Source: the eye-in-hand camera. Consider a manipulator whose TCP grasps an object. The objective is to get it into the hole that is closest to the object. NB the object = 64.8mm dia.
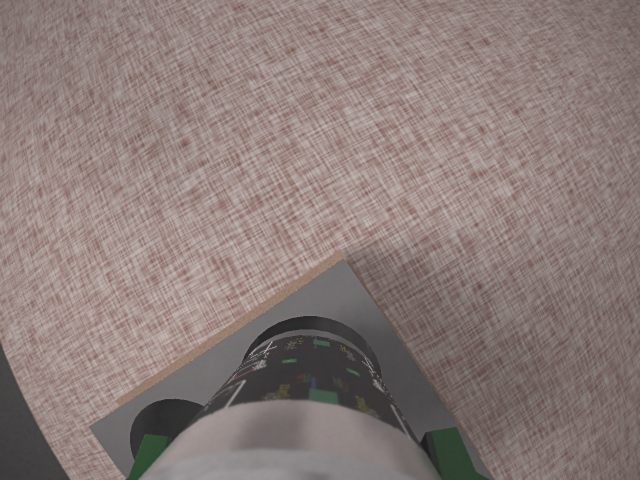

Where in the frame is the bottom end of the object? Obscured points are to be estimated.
(307, 399)
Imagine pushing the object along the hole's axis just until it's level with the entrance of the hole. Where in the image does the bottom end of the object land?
(308, 392)
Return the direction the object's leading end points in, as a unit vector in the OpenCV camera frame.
[0.00, 0.09, 1.00]
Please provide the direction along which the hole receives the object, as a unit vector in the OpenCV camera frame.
[0.00, 0.09, 1.00]
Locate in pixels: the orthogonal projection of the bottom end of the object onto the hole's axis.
(309, 393)
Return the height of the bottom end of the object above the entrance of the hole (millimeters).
10.5
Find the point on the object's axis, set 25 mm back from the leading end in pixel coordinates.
(305, 422)
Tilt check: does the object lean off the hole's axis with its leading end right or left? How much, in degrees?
0°
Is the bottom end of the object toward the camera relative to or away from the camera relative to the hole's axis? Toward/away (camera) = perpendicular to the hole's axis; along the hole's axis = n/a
away
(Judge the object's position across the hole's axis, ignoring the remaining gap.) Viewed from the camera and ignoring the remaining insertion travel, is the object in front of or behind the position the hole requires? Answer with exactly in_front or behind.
behind
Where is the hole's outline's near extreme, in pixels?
(316, 316)
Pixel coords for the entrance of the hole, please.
(310, 386)
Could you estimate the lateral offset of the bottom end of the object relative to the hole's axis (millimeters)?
3.0
